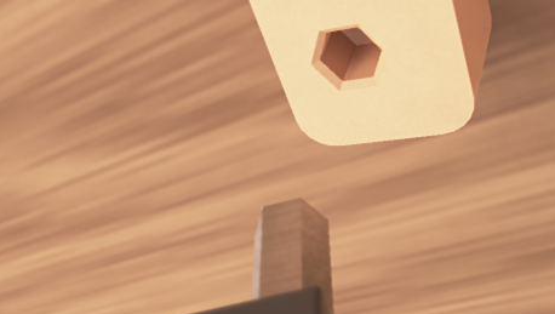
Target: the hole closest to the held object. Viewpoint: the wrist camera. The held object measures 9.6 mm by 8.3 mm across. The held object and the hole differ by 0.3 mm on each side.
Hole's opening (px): (348,58)
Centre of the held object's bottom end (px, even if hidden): (291,225)
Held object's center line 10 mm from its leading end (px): (291,276)
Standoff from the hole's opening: 39 mm
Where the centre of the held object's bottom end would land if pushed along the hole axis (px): (356,54)

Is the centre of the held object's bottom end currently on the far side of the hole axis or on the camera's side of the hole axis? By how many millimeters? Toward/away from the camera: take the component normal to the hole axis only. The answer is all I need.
1 mm to the camera's side

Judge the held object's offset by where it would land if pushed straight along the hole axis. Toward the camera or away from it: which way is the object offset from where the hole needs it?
Toward

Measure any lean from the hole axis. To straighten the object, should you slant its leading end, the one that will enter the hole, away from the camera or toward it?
toward
